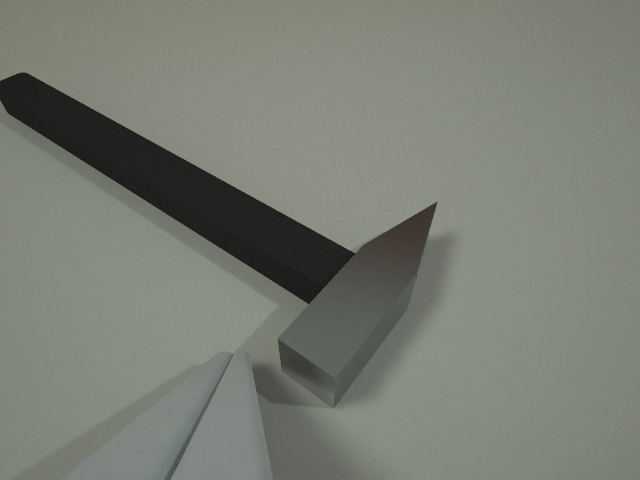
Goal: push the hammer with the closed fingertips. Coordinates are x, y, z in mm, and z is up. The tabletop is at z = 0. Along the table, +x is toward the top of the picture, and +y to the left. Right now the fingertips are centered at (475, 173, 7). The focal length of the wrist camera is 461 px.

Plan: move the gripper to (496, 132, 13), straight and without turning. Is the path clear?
No

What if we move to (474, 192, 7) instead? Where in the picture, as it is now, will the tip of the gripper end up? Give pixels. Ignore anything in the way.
(173, 368)
